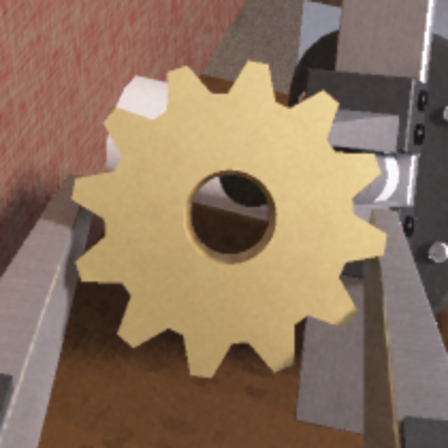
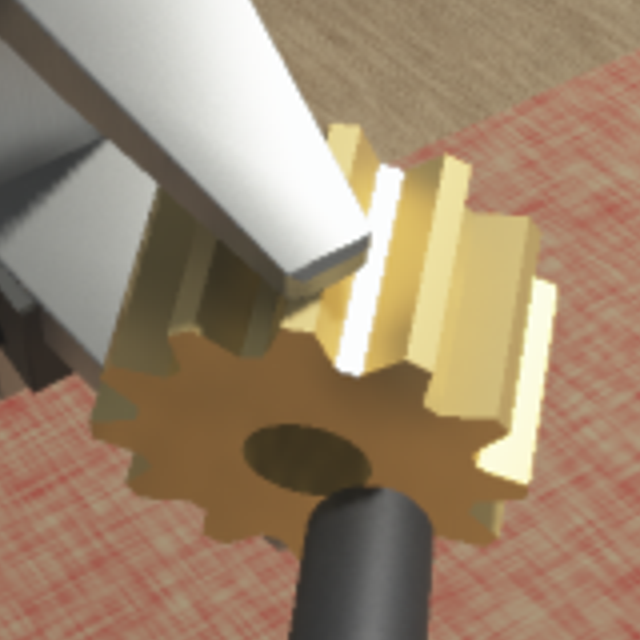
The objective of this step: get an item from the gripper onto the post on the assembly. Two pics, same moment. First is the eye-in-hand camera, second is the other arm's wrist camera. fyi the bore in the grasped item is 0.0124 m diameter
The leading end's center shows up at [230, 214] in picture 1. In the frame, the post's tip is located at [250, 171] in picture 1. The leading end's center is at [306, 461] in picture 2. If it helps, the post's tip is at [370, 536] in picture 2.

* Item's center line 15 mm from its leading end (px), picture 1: [230, 215]
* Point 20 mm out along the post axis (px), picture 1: [202, 170]
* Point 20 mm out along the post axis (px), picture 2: [384, 410]
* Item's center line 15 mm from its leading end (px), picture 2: [335, 334]
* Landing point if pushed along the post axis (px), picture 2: [296, 520]
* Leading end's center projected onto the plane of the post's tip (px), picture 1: [250, 212]
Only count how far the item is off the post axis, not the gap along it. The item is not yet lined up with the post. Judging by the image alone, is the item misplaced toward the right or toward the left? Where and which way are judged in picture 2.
Toward the left
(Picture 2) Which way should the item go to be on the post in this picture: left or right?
right
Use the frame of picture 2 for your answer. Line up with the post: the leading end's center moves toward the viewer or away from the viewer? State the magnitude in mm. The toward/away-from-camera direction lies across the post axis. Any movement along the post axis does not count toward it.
1 mm away
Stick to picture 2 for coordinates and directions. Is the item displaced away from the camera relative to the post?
No
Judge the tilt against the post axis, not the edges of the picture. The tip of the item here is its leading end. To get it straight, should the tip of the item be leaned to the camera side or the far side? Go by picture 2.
Lean it 21.9° to the camera side.
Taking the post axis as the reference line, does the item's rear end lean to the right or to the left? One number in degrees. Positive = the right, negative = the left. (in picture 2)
3.2
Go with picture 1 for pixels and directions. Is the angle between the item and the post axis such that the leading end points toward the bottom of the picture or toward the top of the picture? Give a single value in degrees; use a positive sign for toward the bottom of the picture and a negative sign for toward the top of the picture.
0.5
